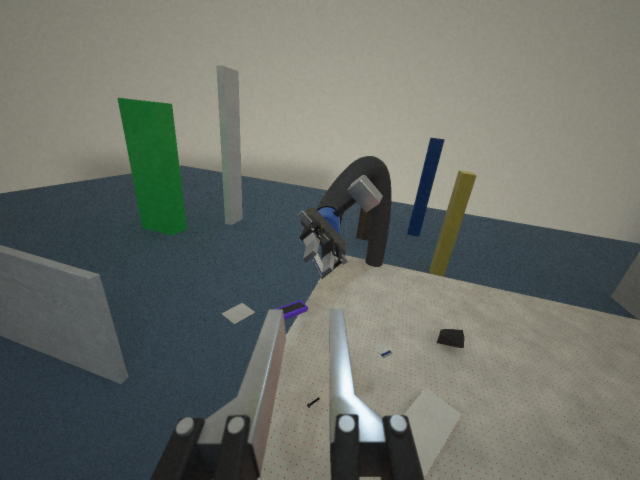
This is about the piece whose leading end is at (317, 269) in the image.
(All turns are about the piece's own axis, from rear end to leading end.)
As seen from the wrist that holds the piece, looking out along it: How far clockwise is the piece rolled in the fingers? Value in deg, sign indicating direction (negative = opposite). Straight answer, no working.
-18
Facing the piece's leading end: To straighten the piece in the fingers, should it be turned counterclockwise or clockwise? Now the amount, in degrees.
18° counterclockwise
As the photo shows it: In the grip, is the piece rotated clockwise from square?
yes
